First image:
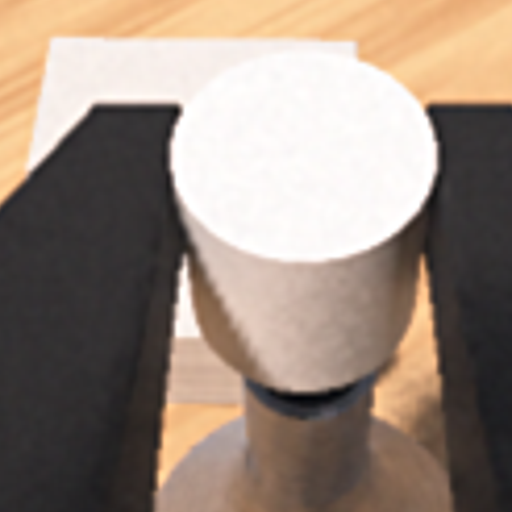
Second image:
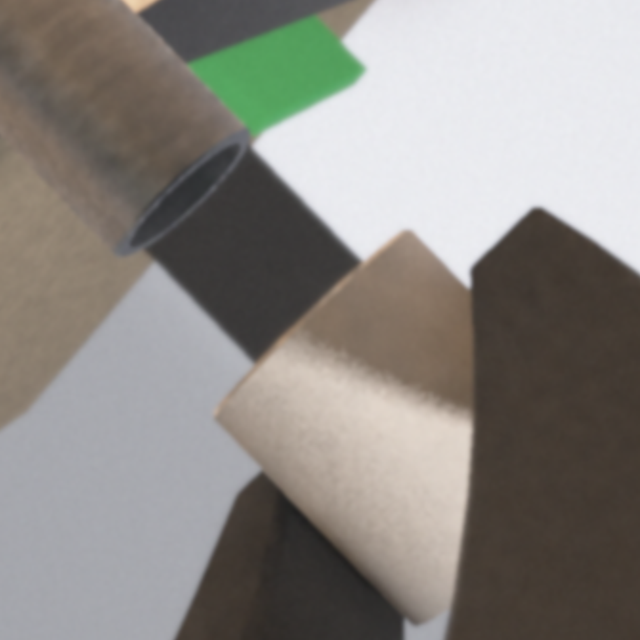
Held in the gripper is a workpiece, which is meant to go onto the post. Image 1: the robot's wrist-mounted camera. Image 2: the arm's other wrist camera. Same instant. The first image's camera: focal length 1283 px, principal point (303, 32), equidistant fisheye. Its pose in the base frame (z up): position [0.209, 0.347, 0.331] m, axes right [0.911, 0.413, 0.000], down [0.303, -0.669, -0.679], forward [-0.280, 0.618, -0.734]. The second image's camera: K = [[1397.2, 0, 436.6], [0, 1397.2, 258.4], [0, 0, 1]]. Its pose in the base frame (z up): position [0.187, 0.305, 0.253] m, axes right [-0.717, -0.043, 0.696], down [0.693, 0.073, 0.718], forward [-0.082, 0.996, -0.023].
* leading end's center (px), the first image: (303, 292)
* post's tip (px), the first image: (309, 357)
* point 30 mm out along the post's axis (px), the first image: (310, 134)
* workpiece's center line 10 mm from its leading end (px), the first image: (303, 218)
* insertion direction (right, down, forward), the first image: [0.00, 0.68, 0.73]
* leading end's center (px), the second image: (310, 320)
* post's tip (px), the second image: (186, 195)
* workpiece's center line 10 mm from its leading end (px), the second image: (422, 435)
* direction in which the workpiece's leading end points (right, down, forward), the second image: [-0.70, -0.72, 0.02]
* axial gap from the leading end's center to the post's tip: 11 mm
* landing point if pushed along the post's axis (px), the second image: (187, 192)
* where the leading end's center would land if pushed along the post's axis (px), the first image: (303, 361)
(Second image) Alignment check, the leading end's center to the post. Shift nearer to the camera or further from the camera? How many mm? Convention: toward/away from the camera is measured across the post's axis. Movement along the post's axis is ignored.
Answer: 1 mm further
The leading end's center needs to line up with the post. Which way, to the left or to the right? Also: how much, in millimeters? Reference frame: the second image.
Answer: 0 mm
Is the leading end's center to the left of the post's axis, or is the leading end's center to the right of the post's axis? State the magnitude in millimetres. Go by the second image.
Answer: 0 mm
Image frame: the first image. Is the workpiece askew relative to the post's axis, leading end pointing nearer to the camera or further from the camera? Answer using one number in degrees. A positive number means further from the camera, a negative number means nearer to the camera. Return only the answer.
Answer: 0
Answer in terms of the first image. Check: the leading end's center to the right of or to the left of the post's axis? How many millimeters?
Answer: 0 mm
